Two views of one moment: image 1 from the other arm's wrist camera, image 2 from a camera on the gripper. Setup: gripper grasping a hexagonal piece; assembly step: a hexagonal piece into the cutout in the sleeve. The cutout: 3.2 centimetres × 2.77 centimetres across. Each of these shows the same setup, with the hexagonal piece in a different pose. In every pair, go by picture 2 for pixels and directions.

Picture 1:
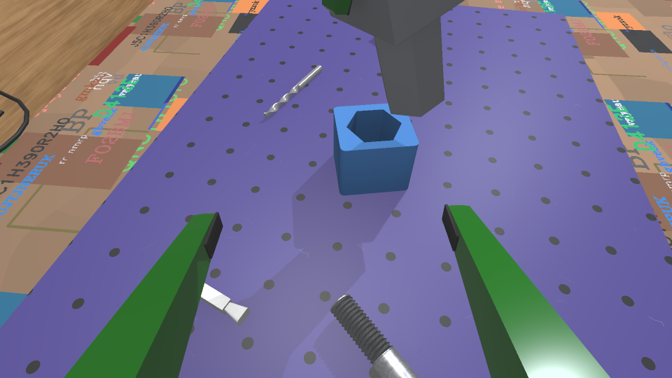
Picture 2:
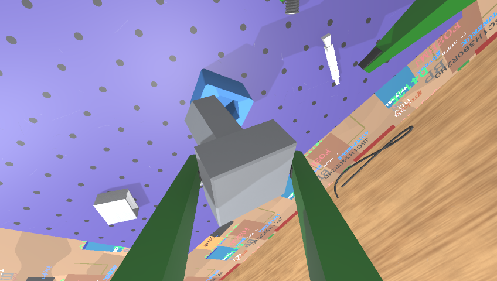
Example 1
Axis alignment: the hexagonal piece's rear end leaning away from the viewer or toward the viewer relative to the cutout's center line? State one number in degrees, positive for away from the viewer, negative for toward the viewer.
8.4
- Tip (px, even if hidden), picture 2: (205, 113)
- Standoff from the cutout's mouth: 19.8 mm

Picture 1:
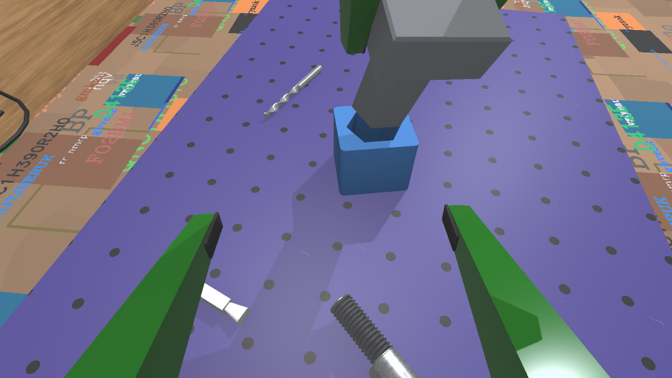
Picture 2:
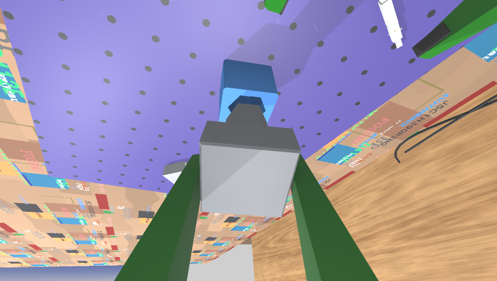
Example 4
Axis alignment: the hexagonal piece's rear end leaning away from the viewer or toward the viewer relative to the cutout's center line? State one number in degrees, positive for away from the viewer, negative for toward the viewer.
-21.7
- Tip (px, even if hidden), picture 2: (246, 120)
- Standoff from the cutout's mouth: 14.0 mm
